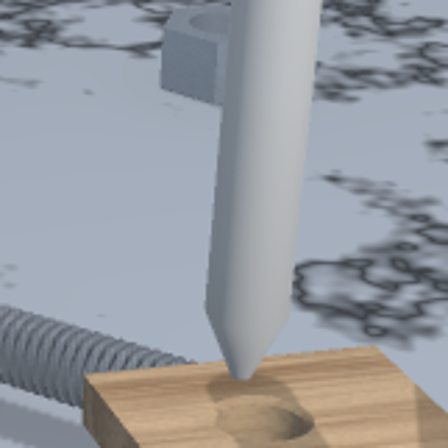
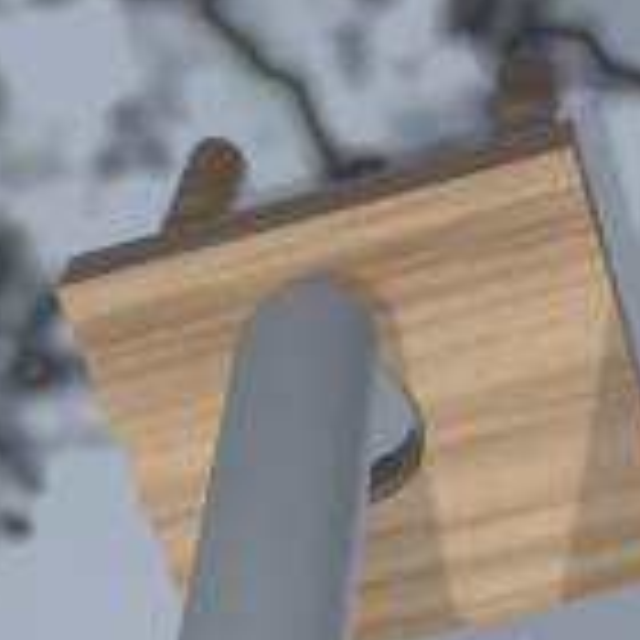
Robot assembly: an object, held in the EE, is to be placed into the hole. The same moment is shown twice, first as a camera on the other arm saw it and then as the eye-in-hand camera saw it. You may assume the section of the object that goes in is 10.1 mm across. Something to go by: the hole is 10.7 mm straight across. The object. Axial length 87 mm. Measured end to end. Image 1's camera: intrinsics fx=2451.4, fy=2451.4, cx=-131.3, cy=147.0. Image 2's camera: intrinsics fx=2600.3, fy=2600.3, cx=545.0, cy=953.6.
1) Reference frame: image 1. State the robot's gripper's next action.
Swing the object's tail end 7° away from the camera, pivoting on its leading end. Shift the object 2.8 mm right and 10.8 mm towards the camera. Then slide it straight in.
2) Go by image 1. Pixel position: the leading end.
(240, 374)
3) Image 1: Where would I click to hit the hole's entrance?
(261, 417)
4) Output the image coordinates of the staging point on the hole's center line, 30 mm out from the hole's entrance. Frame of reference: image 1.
(278, 177)
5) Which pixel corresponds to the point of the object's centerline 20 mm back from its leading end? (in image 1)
(254, 230)
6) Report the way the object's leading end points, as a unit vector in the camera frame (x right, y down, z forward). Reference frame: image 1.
[-0.01, 0.89, 0.45]
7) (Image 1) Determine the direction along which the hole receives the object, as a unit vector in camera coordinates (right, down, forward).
[-0.01, 0.94, 0.34]
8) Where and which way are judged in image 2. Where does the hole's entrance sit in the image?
(342, 433)
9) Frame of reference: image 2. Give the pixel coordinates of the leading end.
(320, 289)
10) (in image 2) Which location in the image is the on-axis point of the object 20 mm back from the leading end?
(297, 435)
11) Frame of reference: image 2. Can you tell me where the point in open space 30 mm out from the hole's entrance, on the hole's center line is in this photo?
(306, 623)
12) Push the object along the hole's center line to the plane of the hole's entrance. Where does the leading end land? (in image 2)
(320, 287)
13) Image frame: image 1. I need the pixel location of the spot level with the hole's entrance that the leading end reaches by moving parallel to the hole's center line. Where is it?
(240, 377)
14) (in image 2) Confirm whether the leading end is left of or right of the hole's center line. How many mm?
3.7 mm left
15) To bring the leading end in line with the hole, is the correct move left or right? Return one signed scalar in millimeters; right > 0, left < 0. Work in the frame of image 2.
+3.7
